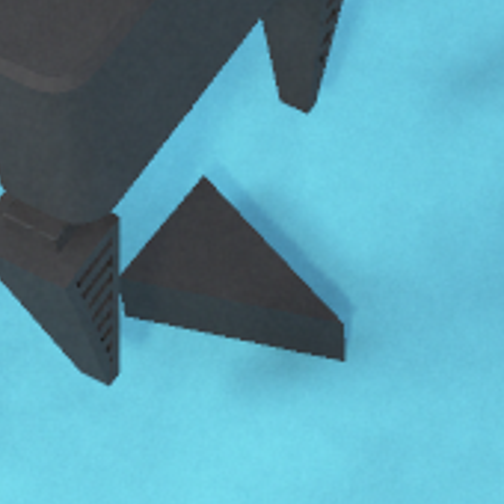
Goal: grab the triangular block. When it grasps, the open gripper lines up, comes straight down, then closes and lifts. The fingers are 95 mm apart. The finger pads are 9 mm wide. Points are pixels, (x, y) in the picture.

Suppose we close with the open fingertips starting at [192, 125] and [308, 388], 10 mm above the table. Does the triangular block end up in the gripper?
Yes.
